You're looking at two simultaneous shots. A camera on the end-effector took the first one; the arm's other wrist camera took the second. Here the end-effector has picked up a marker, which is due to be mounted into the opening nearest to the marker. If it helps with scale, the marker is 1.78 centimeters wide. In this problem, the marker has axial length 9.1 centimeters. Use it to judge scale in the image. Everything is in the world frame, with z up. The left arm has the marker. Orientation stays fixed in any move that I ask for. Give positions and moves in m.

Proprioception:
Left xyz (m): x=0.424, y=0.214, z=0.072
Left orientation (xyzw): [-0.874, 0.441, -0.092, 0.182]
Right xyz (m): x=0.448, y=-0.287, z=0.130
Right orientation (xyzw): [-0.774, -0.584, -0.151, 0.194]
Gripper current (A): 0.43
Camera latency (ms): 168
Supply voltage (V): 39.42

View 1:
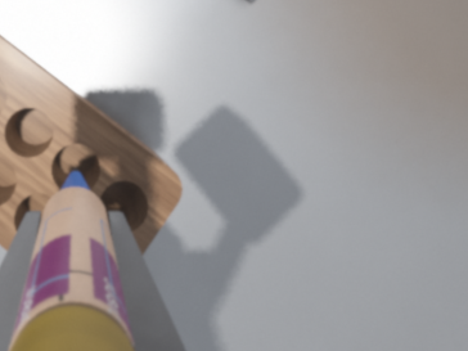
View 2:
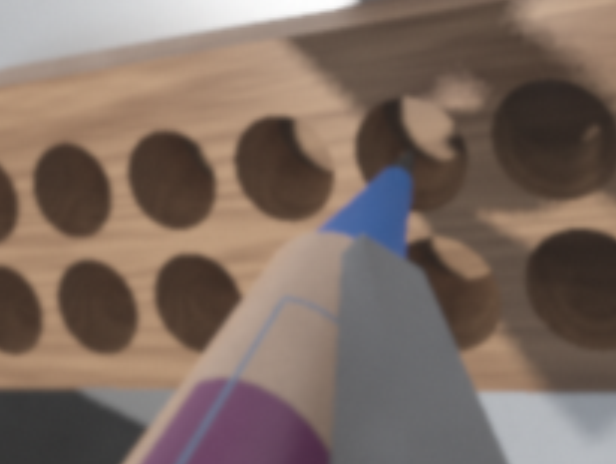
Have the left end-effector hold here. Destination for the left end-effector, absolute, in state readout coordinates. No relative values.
x=0.424, y=0.214, z=0.072
